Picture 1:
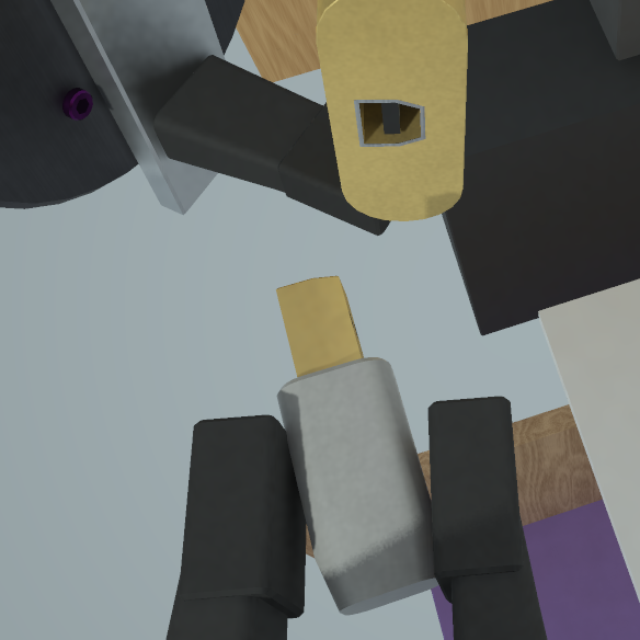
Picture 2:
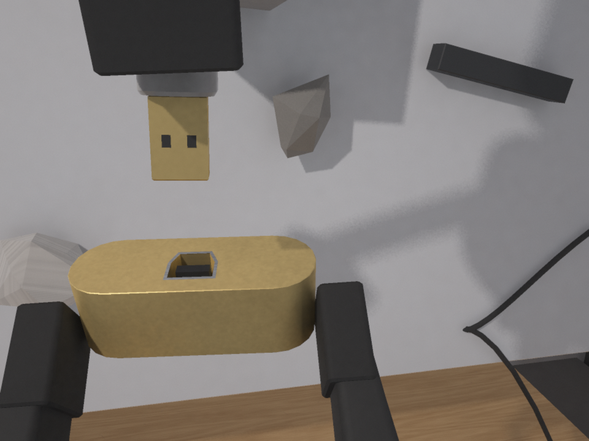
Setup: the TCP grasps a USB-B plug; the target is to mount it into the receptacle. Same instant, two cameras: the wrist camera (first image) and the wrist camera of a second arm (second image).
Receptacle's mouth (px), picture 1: (391, 123)
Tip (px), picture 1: (313, 292)
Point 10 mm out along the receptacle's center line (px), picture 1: (392, 185)
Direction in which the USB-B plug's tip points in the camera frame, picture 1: [-0.32, -0.87, 0.37]
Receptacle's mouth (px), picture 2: (192, 265)
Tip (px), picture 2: (182, 175)
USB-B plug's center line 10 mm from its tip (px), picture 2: (180, 108)
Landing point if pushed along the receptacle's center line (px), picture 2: (199, 297)
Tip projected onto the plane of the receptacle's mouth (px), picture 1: (317, 136)

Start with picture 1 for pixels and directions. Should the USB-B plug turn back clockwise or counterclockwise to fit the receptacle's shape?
clockwise

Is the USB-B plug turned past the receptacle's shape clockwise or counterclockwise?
counterclockwise

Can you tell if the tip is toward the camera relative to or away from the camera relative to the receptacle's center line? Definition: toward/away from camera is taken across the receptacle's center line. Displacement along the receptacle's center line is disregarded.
Away

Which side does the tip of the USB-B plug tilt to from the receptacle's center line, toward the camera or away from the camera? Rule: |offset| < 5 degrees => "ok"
ok

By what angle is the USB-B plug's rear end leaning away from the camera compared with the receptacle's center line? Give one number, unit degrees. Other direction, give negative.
1.6

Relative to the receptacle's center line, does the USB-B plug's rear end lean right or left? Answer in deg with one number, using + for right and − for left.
14.0

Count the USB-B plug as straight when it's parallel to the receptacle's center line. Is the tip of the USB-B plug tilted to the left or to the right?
The tip is tilted to the left.

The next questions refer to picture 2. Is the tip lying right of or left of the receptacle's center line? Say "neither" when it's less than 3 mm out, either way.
neither

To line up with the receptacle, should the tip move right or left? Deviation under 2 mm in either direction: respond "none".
none

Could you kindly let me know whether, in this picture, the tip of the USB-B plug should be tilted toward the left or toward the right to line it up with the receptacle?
The tip should be tilted toward the right.

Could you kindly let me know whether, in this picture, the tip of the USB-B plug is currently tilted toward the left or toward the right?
The tip is tilted toward the left.
